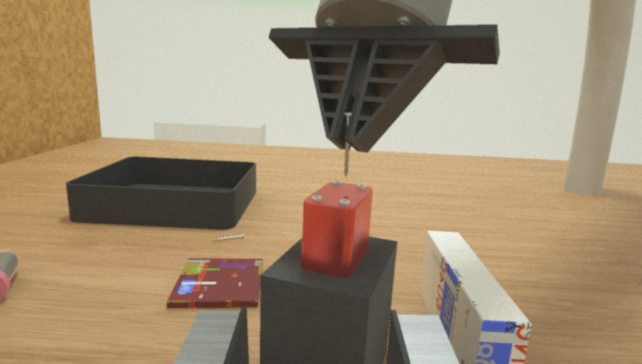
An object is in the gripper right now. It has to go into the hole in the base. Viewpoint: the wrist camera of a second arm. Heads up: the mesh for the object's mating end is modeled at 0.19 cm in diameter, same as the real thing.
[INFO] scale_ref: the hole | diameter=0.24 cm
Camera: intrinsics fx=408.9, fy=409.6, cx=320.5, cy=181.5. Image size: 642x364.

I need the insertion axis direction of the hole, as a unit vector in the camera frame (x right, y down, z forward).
[-0.05, 0.97, 0.25]

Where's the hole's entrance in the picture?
(346, 197)

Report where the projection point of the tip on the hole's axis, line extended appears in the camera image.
(347, 178)

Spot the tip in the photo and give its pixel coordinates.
(346, 177)

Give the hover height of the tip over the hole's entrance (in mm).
8.6

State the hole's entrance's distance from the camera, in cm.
18.4 cm

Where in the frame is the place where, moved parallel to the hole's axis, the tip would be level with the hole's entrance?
(344, 196)

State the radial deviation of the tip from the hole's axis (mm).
2.0
